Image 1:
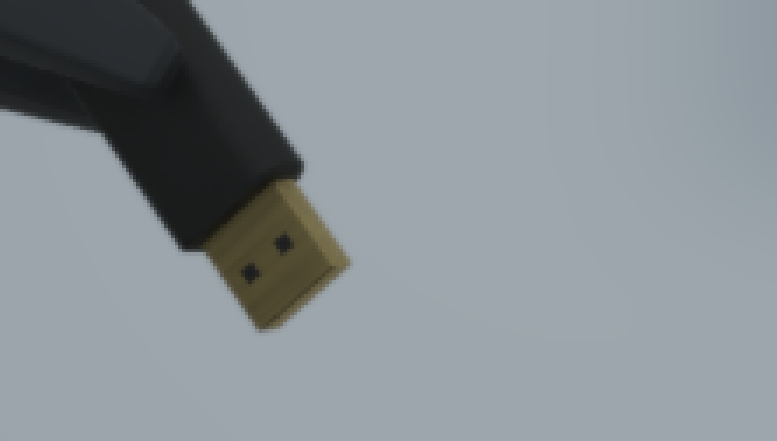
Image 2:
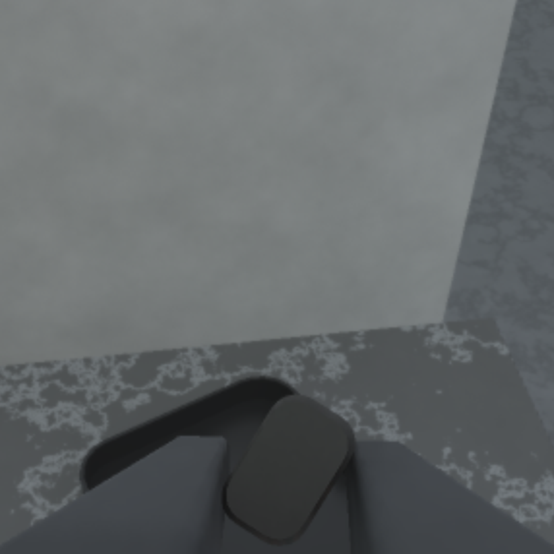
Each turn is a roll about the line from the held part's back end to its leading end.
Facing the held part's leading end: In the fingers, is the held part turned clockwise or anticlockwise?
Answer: anticlockwise
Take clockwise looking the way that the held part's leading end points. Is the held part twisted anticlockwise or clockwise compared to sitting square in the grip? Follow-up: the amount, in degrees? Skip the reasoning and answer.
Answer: 31 degrees clockwise
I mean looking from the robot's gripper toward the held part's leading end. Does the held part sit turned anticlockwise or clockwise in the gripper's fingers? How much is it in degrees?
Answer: 31 degrees clockwise
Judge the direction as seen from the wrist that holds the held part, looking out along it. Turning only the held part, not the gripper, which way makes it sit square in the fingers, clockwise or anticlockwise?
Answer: anticlockwise
